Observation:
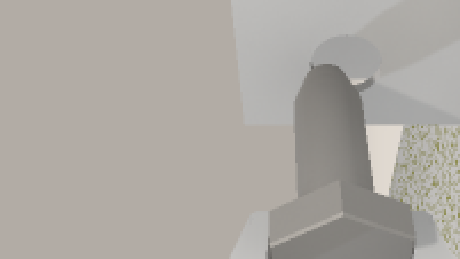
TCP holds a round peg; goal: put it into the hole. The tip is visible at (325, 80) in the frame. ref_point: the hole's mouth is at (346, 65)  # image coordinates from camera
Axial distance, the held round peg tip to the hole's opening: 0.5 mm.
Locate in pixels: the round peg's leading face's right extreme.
(346, 80)
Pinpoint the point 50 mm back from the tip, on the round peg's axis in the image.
(340, 250)
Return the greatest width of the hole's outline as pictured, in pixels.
72 px
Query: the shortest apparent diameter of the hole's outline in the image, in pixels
59 px
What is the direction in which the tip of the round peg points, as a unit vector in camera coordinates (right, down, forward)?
[-0.06, -0.70, 0.71]
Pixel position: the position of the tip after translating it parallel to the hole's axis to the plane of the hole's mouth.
(325, 79)
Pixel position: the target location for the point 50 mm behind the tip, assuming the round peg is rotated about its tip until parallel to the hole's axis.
(323, 245)
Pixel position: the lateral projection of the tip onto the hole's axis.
(346, 66)
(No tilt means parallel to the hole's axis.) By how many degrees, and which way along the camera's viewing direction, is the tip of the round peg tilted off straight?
2° toward the camera
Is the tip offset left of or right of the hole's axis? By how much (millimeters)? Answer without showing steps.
Left, 4.8 mm
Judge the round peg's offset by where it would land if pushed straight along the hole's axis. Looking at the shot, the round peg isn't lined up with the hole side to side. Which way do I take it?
Right
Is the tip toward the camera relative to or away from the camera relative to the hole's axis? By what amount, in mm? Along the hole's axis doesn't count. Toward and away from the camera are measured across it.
Away, 4.0 mm
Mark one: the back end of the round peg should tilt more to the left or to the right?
left
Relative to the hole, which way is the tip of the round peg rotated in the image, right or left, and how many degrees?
Left, 4 degrees
